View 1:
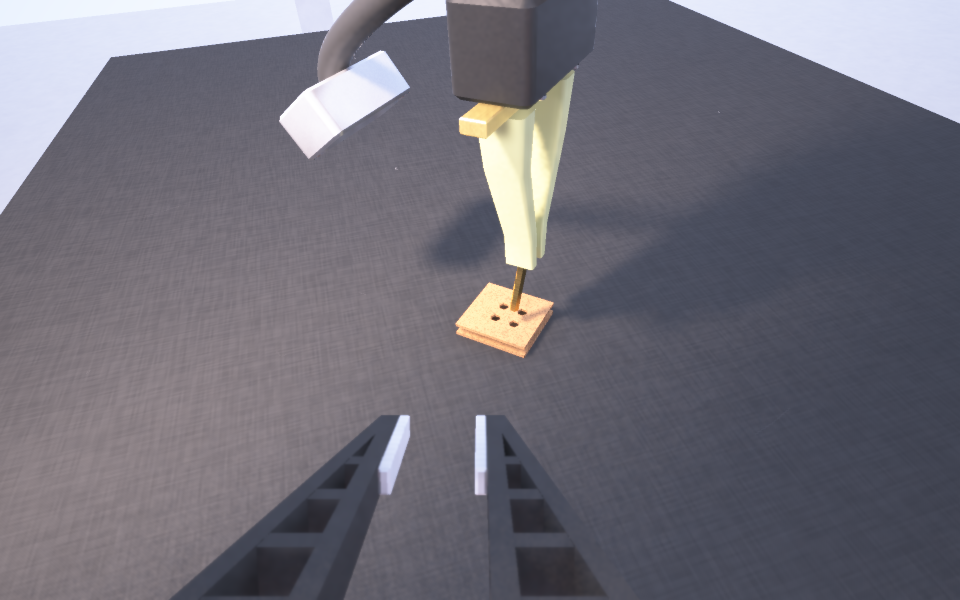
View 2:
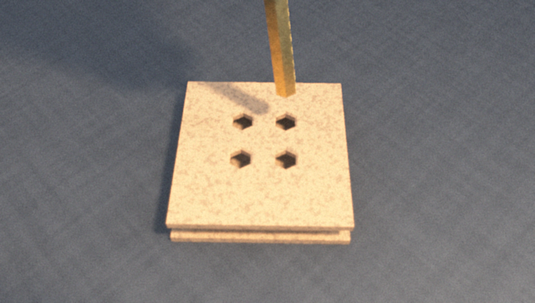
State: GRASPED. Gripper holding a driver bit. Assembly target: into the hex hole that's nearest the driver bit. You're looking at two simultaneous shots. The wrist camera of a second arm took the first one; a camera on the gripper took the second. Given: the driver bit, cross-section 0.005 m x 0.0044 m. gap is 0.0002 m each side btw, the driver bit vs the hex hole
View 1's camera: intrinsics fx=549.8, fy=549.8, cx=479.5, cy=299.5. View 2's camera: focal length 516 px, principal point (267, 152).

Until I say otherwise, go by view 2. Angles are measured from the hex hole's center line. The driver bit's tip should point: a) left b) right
a
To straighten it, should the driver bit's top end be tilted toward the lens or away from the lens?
Toward the lens, 6 degrees.
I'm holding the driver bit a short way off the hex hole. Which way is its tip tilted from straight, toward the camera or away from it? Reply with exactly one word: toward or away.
toward
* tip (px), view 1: (513, 309)
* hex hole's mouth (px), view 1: (514, 323)
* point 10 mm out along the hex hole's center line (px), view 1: (514, 309)
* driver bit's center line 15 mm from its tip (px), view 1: (518, 286)
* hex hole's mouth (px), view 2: (285, 120)
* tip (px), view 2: (286, 91)
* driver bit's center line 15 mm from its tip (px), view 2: (279, 34)
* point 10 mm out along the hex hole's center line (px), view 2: (286, 91)
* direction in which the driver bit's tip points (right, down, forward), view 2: [0.12, 0.69, 0.72]
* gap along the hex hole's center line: 1.0 cm
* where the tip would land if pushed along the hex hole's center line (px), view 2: (285, 121)
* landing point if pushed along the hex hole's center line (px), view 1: (514, 323)
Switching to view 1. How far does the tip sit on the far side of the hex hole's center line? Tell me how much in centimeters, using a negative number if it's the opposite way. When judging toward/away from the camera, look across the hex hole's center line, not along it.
0.0
